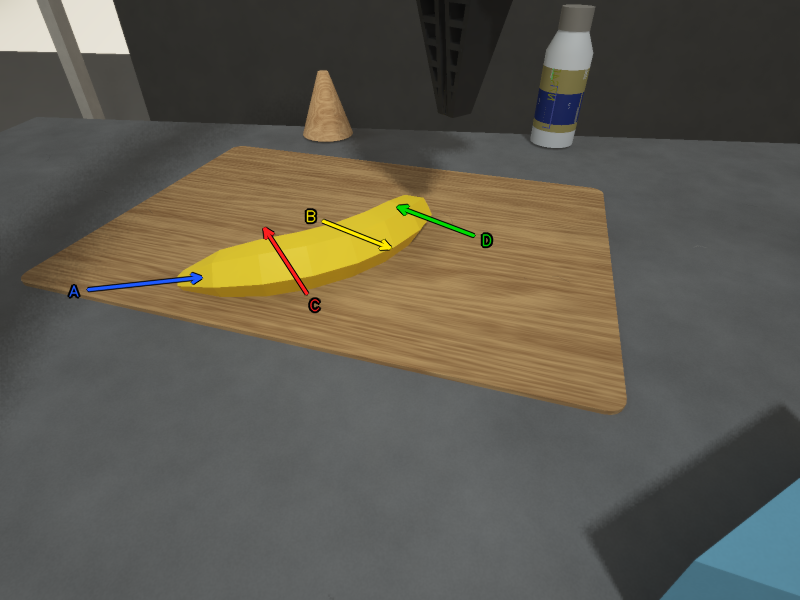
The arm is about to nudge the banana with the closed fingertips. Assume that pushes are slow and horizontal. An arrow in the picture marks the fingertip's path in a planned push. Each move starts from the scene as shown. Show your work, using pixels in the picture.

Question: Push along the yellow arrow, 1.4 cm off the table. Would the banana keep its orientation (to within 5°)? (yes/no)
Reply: Center of mass: (336, 245)
Path: (323, 221) to (389, 247)
Looking along the push, its line passes 1.7 cm left of the center of mass.
Pushing on the left turns it clockwise.
Answer: no

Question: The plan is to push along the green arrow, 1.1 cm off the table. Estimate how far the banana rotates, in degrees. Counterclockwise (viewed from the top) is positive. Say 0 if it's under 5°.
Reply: Center of mass: (336, 245)
Path: (473, 235) to (398, 207)
Looking along the push, its line passes 6.8 cm right of the center of mass.
Pushing on the right turns it counterclockwise.
Answer: 22
